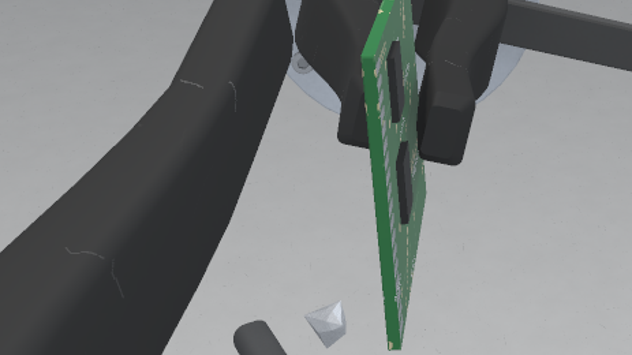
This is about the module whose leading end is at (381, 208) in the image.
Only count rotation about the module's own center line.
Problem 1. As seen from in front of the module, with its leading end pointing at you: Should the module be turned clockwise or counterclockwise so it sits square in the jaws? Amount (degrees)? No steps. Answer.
17.7° clockwise

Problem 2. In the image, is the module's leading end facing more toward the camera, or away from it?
toward
